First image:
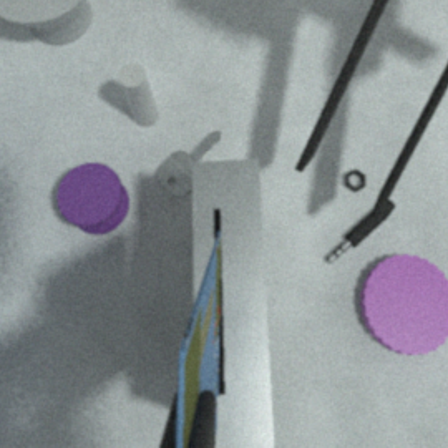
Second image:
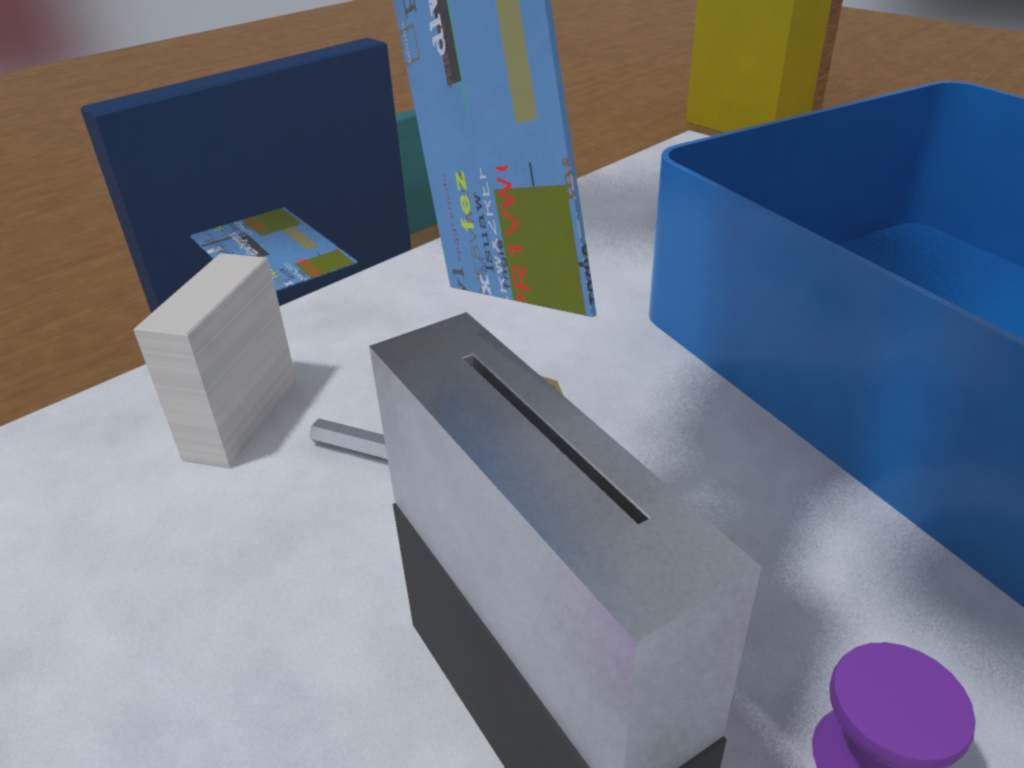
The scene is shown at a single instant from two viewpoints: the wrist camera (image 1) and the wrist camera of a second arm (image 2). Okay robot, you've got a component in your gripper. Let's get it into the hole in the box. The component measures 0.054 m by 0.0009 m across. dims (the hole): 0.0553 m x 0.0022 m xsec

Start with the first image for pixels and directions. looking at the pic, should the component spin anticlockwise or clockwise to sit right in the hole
anticlockwise
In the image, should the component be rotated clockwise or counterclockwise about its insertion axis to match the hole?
counterclockwise
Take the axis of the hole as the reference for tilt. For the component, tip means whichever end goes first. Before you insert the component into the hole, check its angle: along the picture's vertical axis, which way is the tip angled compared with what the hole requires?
Up
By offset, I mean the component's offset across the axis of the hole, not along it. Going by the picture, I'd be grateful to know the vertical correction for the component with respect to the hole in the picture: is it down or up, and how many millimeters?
Up, 10.0 mm
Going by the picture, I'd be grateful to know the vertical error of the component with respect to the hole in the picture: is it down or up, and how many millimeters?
Down, 10.0 mm
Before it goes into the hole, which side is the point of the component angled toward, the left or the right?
It's angled toward the right.
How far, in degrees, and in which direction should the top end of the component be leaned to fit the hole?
2.1° to the right
